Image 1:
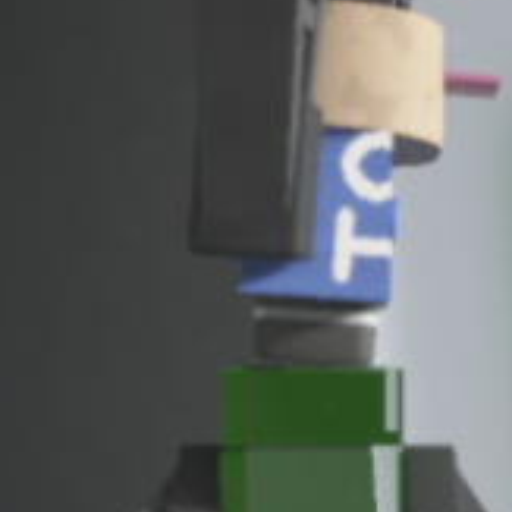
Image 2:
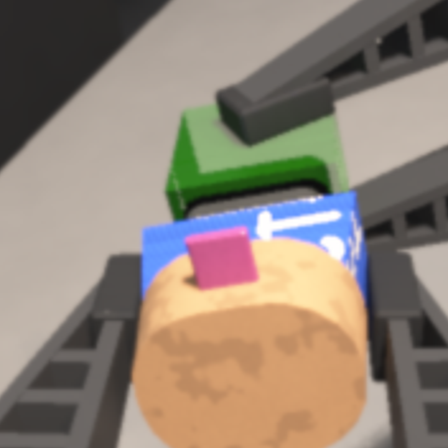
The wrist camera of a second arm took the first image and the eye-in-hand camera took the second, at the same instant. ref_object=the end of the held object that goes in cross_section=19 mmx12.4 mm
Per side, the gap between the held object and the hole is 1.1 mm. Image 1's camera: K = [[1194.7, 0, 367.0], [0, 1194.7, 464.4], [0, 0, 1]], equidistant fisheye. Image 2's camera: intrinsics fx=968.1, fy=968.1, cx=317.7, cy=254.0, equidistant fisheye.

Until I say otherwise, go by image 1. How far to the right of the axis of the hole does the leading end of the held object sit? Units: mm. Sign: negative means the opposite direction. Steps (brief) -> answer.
Leading end at (315, 361), hole at (316, 367)
Gap along the axis ≈ 0.6 mm
Pushed straight in, it lands at (315, 367)
Its miss has a component of 0.5 px to the left
Scale that way ≈ 9.38 px/mm
Offset = 0.5 / 9.38 = 0.1 mm
Answer: -0.1
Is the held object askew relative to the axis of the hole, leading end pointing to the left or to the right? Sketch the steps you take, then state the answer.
Leading end at (315, 361)
30 mm back along its center line: (335, 85)
If it were straight, that would be at (316, 85)
The difference has a component of 19.5 px to the right
At about 9.29 px/mm, that's 19.5 / 9.29 = 2.1 mm
Its tail end leans asin(2.1 / 30) = 4° that way, so its leading end points to the left
Answer: Left
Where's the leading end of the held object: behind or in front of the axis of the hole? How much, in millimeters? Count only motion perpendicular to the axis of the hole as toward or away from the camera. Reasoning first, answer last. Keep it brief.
Image 1: leading end at (315, 361), hole at (316, 367)
Image 2: leading end at (259, 233), hole at (262, 230)
Let g be the gap along the axis, d the offset away from image 1's camera, and s the offset to the right in image 1
s ≈ -0.1 mm
In image 1 it looks 0.6 mm out along the axis: 1.0 g + 0.01 d = 0.6
In image 2 it looks -0.3 mm across the axis (right is positive): -0.96 d - 0.29 s = -0.3
Solving: g = 0.6 mm, d = 0.3 mm
Answer: Behind, 0.3 mm
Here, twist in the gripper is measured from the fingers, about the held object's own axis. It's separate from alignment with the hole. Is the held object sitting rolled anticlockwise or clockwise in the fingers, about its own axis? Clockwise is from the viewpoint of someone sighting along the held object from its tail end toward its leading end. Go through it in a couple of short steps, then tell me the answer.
Across its leading end, its midline runs from (261, 357) to (370, 365)
Square in the fingers, that would run from (263, 357) to (369, 365)
So it's rolled about 11° anticlockwise
Answer: Anticlockwise
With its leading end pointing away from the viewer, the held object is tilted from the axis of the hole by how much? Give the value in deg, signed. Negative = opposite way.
1
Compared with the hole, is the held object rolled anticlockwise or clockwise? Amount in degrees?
0 degrees
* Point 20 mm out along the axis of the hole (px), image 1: (316, 180)
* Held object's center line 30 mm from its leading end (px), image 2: (251, 358)
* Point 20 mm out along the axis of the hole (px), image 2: (258, 316)
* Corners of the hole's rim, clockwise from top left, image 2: (178, 199), (326, 174), (343, 259), (203, 281)
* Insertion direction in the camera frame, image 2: [-0.02, -0.56, 0.83]
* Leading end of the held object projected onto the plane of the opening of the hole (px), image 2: (259, 230)
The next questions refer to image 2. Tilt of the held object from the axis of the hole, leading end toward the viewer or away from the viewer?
Away
